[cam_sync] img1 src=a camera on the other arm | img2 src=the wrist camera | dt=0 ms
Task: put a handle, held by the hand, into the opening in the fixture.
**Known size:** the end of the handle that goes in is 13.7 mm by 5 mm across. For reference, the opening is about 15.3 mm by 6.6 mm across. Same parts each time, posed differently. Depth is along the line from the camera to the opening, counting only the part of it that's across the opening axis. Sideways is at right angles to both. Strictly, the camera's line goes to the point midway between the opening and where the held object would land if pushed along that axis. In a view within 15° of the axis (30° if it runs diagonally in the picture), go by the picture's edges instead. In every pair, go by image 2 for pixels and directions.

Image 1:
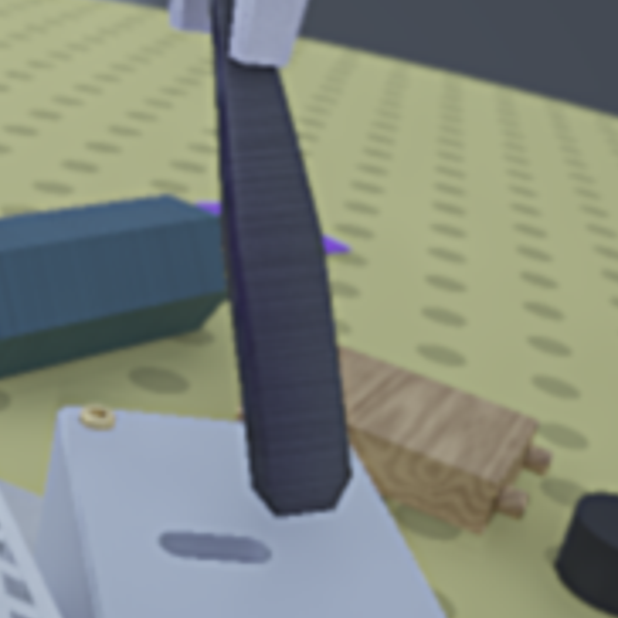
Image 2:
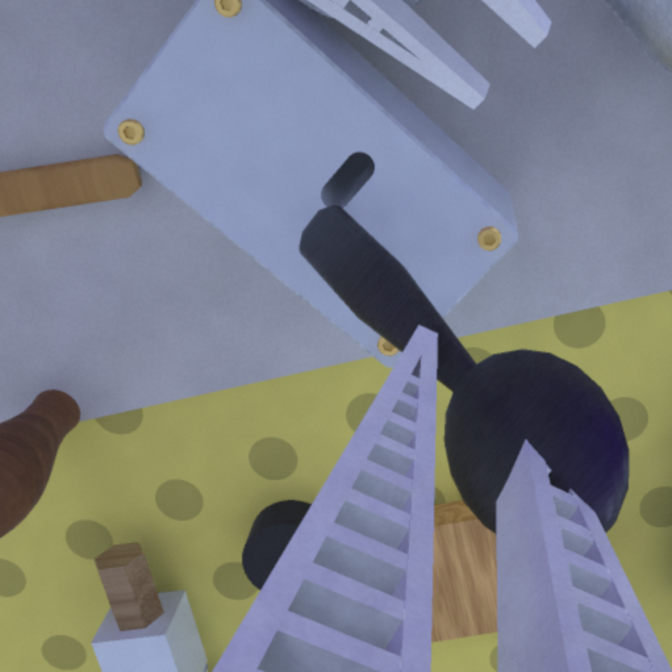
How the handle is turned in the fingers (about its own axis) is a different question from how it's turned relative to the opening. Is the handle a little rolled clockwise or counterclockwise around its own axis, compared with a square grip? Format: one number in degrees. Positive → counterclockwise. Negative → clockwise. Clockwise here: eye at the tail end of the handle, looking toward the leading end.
-14

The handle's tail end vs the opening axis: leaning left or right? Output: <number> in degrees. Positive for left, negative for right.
-29

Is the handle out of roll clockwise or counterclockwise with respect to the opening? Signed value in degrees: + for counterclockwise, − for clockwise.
0

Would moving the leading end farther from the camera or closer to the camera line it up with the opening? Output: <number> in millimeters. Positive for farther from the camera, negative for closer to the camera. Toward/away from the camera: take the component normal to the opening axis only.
-10.8
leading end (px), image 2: [315, 224]
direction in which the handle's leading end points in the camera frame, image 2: [-0.48, -0.50, 0.73]

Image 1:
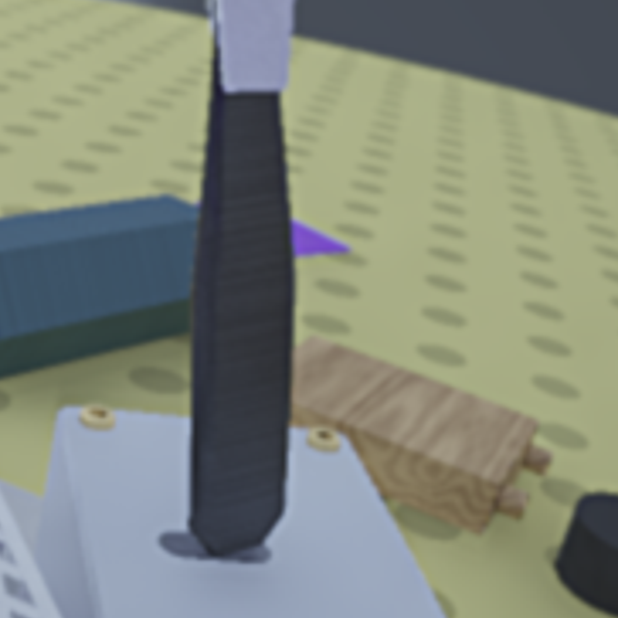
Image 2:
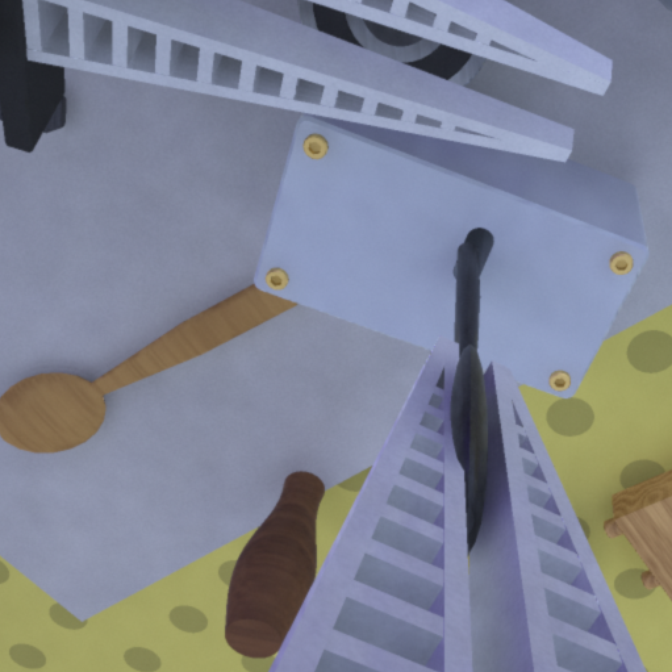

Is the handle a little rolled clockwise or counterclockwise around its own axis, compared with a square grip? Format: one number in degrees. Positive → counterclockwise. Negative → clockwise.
+25

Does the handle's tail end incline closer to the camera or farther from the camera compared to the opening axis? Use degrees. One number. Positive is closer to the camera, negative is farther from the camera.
+10

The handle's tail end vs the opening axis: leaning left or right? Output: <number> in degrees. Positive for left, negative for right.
-3

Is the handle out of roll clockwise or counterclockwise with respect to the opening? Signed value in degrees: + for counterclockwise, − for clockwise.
+19

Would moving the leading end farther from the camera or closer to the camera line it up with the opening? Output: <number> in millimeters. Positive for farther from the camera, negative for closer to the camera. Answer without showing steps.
-2.2
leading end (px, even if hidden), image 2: [467, 265]
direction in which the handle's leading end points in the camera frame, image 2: [0.00, -0.41, 0.91]
